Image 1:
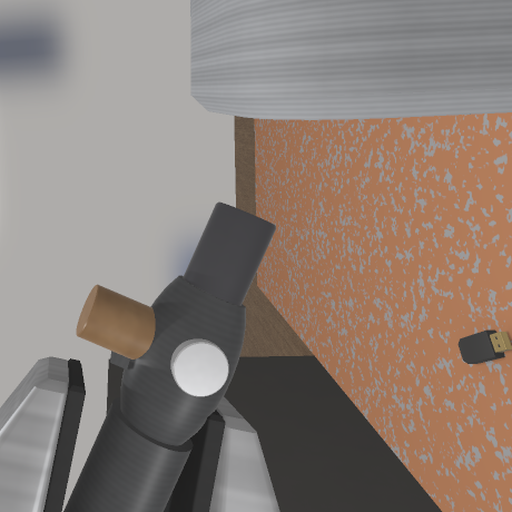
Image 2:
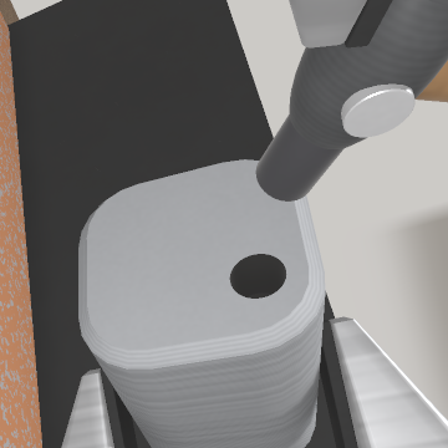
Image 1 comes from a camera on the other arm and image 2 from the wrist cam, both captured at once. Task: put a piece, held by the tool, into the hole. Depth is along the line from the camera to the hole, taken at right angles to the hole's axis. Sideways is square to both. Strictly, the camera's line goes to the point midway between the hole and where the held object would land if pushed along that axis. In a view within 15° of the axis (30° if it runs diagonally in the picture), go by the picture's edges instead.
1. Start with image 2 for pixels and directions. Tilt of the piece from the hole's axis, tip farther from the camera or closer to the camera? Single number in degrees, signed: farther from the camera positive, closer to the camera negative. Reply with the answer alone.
+6
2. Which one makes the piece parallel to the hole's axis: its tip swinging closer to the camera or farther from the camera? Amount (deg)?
6 degrees closer
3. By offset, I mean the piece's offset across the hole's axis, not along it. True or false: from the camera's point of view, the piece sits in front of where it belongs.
False
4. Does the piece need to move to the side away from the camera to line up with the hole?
No
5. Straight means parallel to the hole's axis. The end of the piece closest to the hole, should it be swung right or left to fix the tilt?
It should be swung right.
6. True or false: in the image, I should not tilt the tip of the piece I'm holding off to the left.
True
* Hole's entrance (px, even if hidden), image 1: (310, 114)
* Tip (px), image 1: (246, 213)
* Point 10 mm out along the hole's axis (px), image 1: (305, 237)
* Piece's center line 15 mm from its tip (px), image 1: (178, 364)
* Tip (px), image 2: (282, 178)
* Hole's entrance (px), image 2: (257, 275)
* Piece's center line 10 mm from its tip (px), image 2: (341, 97)
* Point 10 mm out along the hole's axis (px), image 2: (251, 213)
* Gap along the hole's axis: 9 mm
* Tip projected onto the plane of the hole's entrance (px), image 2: (284, 236)
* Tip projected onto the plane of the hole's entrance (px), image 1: (248, 113)
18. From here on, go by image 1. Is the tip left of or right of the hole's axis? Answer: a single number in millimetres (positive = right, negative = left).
-5
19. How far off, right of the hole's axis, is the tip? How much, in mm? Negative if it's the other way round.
-5
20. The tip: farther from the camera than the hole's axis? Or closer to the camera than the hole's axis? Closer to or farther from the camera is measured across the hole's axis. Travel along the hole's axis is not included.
Farther
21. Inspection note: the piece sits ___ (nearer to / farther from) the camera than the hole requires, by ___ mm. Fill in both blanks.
Farther from, 3 mm
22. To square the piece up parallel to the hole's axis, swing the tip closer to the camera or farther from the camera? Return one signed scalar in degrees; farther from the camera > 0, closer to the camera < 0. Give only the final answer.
-18
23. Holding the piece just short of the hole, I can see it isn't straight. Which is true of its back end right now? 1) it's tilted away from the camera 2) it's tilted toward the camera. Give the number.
2
